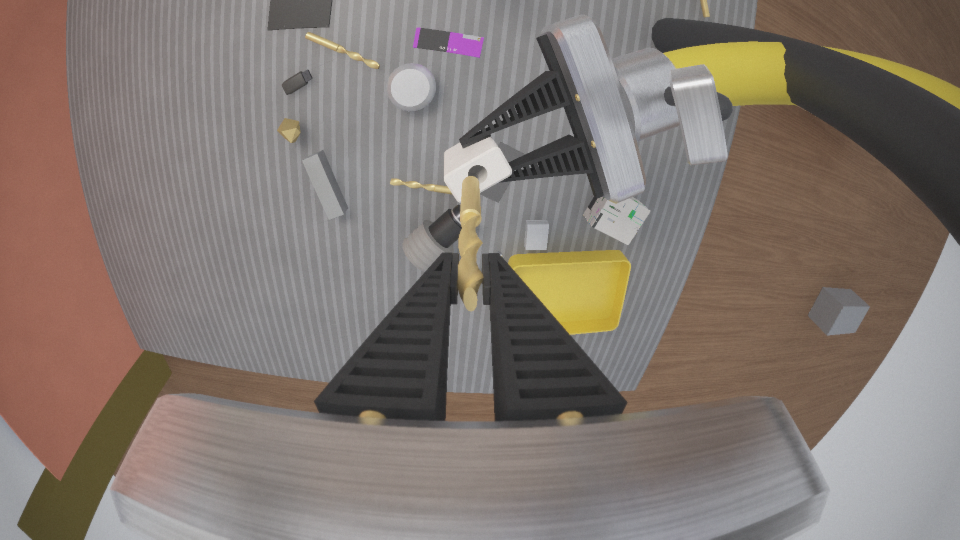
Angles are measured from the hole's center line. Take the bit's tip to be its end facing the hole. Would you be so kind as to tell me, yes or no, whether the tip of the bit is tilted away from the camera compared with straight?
No
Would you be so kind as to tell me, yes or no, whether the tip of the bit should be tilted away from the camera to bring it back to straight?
Yes
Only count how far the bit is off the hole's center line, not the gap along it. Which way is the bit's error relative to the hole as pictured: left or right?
Left
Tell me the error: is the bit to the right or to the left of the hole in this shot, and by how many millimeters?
To the left, 5.2 millimeters
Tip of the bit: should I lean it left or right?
Left.
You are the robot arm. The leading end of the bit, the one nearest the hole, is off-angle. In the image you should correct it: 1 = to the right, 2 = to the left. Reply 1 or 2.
2
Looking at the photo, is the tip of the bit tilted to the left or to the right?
To the right.
